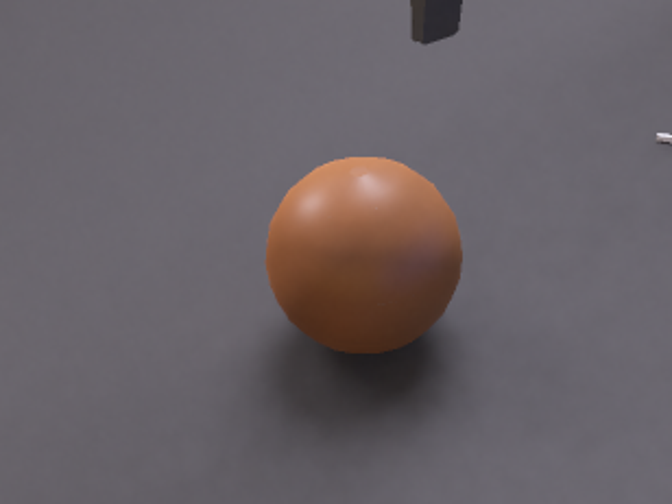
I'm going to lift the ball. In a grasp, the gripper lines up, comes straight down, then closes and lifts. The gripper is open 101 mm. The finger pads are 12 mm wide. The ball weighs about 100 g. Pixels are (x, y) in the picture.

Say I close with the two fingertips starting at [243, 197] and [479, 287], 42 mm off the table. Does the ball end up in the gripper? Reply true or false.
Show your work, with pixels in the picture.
Way in: clear.
The fingers overlap it by 27 mm from their tips.
Width at the pads: 65 mm
Once gripped, the pads press on it about 10° from head-on.
Weight: about 100 g
Center of mass: [363, 255], 3 mm horizontally from the middle of where it's gripped
The pads can hold that.
Answer: true
